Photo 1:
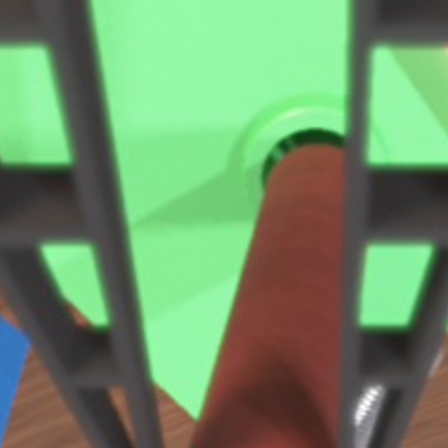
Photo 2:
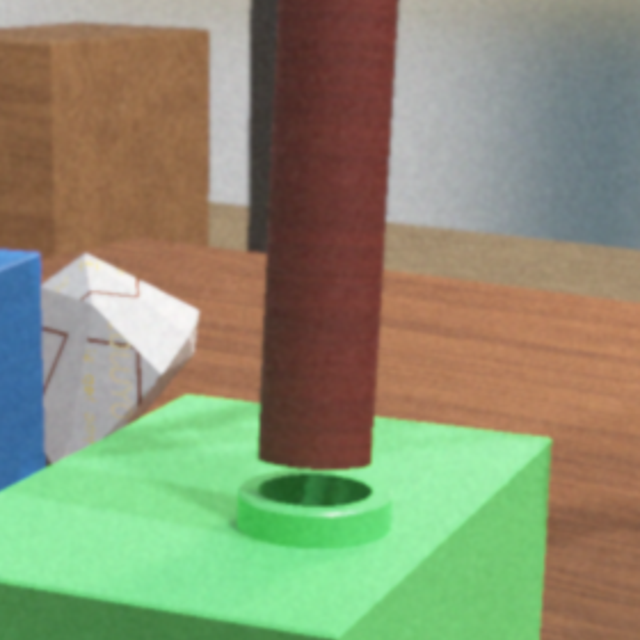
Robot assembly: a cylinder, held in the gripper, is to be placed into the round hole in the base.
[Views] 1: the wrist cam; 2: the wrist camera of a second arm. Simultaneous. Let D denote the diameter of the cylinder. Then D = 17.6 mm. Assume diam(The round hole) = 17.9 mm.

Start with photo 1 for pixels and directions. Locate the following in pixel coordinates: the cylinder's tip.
(318, 198)
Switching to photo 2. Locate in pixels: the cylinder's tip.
(314, 461)
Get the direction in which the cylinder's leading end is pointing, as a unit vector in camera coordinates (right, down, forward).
[-0.04, 0.98, 0.19]
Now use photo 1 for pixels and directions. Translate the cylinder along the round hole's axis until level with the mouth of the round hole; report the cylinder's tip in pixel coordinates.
(318, 183)
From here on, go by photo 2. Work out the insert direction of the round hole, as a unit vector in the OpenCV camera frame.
[0.00, 0.95, 0.31]
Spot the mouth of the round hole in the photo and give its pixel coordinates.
(315, 489)
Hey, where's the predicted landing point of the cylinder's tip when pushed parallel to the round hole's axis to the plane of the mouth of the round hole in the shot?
(313, 491)
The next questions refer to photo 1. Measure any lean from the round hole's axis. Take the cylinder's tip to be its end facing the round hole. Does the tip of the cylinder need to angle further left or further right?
Further left
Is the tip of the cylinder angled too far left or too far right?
Too far right
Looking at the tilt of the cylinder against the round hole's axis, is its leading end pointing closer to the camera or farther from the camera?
farther
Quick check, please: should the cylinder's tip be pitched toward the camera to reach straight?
Yes
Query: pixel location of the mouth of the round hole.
(315, 179)
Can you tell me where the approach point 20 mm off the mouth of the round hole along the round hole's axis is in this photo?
(315, 245)
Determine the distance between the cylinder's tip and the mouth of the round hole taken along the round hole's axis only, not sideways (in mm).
4.9 mm
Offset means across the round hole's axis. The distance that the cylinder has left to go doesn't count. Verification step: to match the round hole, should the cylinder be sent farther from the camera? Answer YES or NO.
NO
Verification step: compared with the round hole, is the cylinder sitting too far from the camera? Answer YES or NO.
YES
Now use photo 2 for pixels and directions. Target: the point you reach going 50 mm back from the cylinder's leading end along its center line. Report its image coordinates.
(332, 126)
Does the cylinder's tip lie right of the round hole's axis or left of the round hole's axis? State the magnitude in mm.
left, 0.2 mm
